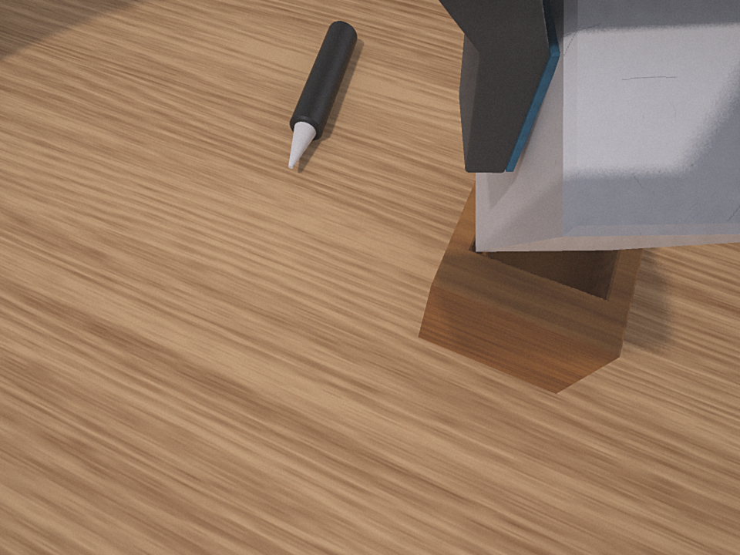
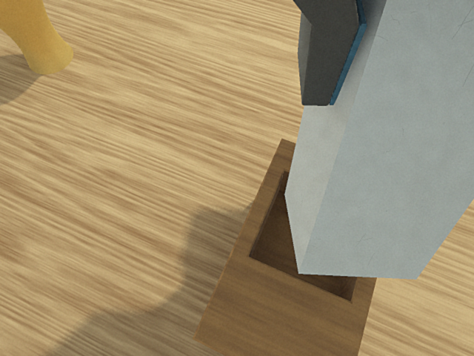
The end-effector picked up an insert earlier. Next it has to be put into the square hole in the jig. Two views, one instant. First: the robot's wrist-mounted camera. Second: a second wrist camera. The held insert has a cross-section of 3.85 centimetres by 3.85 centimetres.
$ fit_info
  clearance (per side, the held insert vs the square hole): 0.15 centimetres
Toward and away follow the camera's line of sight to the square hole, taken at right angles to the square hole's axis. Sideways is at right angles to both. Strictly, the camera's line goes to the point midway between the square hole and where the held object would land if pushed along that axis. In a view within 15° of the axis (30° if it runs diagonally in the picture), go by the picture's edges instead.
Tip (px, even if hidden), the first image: [540, 186]
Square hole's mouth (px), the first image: [554, 219]
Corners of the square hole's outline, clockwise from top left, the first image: [509, 151], [633, 190], [606, 299], [470, 249]
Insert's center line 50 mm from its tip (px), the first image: [608, 145]
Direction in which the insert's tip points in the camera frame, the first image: [0.10, -0.04, 0.99]
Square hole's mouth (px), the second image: [314, 229]
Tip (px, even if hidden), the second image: [341, 233]
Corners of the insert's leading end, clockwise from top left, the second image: [287, 198], [372, 203], [409, 278], [301, 272]
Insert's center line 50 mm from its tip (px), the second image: [392, 109]
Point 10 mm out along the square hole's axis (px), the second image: [320, 222]
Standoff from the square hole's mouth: 10.9 mm
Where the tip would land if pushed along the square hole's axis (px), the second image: [333, 241]
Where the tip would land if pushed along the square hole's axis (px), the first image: [529, 207]
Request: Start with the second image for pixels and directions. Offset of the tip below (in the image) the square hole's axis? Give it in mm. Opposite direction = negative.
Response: 4.7
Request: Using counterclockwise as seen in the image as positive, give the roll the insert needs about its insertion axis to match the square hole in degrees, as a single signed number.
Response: -22.7
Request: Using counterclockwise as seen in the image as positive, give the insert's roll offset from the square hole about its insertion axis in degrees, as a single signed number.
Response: 22.7
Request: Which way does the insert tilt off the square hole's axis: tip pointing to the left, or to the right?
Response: Left
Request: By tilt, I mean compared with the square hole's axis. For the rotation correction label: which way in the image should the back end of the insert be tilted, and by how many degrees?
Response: Left, 5.1°
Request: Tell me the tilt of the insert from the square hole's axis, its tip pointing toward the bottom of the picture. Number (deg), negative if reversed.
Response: 27.0
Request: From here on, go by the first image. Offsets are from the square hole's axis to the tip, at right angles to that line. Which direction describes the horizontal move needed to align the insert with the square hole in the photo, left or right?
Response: Right
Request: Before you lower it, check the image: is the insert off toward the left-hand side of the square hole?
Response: Yes
